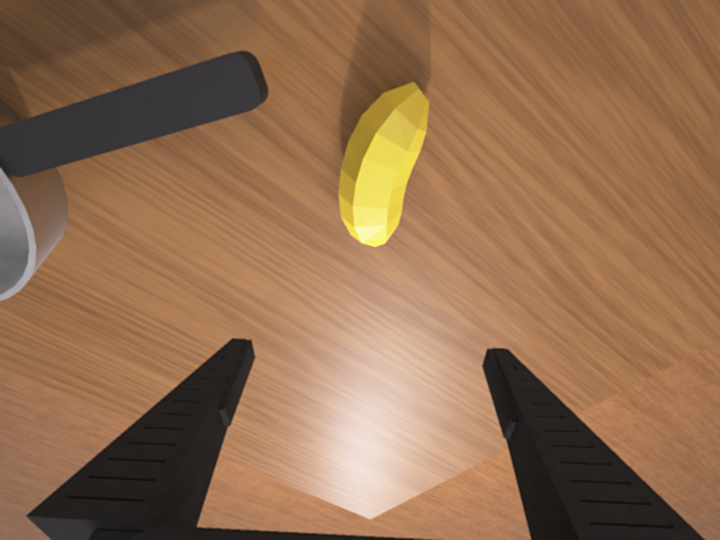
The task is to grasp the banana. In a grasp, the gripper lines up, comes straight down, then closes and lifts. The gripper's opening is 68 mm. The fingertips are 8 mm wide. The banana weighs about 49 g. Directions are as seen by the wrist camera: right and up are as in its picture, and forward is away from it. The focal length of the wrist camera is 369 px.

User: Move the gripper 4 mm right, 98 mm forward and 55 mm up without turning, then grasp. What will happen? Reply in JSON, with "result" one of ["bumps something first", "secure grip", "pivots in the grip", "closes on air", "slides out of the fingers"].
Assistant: {"result": "secure grip"}
